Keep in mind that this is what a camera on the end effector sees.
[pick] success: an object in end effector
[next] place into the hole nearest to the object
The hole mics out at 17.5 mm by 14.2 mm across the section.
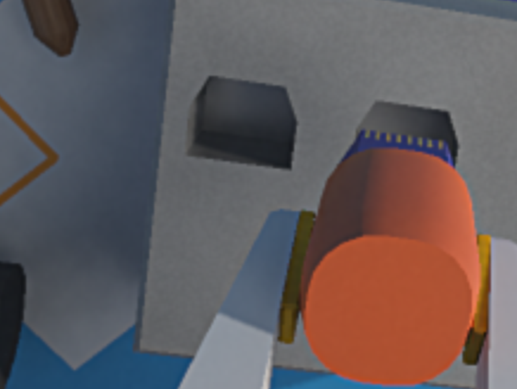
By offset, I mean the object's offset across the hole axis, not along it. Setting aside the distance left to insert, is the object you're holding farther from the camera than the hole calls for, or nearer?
Nearer
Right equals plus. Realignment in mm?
1.1 mm
